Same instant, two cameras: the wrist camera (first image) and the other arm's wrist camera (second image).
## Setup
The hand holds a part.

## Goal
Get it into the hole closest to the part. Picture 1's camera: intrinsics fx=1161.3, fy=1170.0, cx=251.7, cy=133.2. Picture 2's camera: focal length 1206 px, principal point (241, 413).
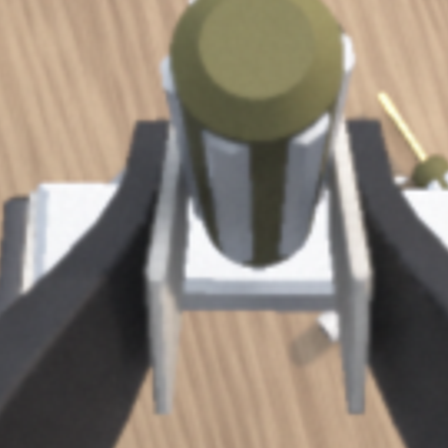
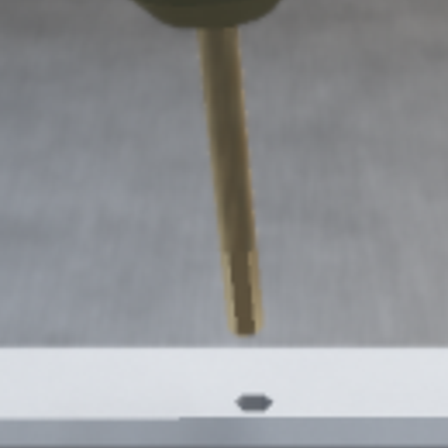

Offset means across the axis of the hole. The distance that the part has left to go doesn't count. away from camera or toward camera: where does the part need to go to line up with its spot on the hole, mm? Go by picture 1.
away from camera, 2.9 mm
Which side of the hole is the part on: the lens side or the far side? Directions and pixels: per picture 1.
the lens side
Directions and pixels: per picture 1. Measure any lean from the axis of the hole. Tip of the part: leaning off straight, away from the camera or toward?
Away
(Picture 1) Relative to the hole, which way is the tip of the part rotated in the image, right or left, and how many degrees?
Right, 3.2 degrees
